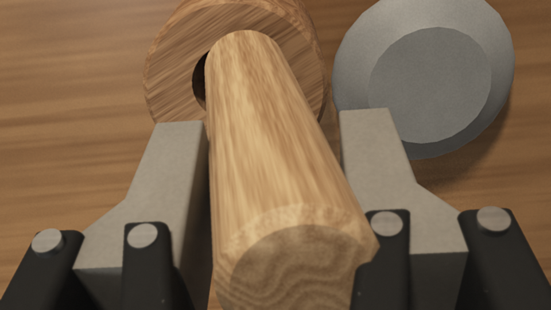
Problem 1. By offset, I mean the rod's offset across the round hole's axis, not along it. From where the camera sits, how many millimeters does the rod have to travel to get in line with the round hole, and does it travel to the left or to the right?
2.9 mm, to the left
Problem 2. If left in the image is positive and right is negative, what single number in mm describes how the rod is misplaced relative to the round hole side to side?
-2.9 mm
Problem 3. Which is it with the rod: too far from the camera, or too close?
Too close to the camera, 7.1 mm.
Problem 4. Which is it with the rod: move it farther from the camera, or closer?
Move it farther from the camera, 7.1 mm.
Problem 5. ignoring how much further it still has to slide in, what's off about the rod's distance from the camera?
it's too close
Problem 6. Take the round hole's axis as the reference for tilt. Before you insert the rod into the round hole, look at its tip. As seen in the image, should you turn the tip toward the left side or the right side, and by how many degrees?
The right side, 7 degrees
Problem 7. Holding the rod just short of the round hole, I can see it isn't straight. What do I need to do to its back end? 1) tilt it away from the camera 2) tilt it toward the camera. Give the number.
1
